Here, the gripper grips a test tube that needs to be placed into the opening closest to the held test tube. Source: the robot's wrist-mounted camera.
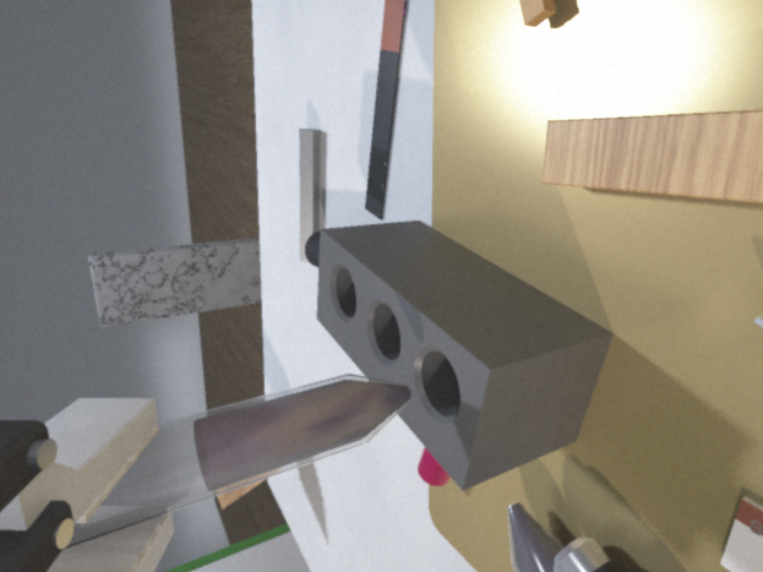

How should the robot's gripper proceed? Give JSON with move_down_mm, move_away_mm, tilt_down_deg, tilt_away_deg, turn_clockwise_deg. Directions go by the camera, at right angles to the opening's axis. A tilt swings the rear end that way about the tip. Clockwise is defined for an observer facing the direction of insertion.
{"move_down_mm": 0.1, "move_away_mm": 0.0, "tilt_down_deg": -1, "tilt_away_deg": 1, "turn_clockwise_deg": 0}

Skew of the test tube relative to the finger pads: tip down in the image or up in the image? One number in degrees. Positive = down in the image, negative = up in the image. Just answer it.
0
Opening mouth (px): (435, 384)
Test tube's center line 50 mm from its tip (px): (257, 438)
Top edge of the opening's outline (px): (425, 352)
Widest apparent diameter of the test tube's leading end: 17 px
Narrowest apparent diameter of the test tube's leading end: 8 px
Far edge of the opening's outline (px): (419, 389)
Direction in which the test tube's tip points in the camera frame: [0.85, -0.15, 0.51]
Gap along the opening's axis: 11 mm
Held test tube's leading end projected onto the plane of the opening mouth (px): (435, 384)
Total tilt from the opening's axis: 1°
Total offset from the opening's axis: 0 mm
